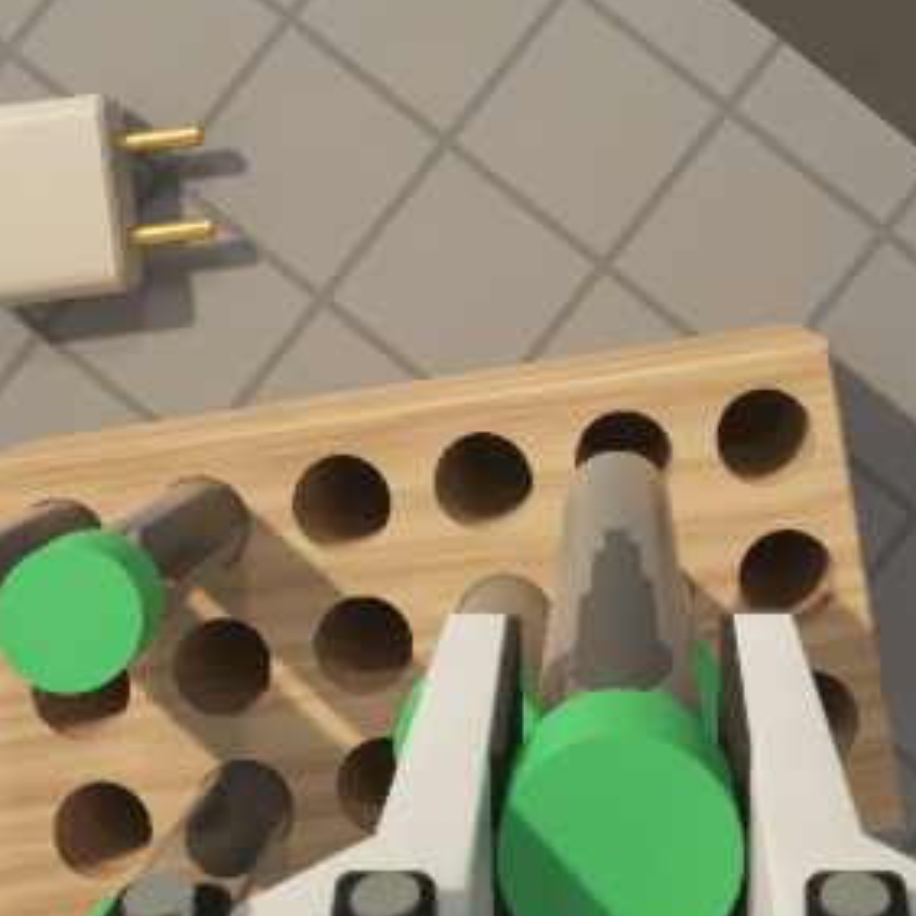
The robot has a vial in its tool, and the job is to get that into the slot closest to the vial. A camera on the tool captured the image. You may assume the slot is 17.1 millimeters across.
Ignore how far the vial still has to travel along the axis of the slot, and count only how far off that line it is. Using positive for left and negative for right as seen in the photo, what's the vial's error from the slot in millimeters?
+1.1 mm
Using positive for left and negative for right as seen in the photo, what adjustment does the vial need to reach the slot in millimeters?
-1.1 mm
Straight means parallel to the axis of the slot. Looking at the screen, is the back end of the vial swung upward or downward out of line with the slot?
downward
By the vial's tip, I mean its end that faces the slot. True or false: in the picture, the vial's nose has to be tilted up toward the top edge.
False
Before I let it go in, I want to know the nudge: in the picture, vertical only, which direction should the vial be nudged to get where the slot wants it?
Up
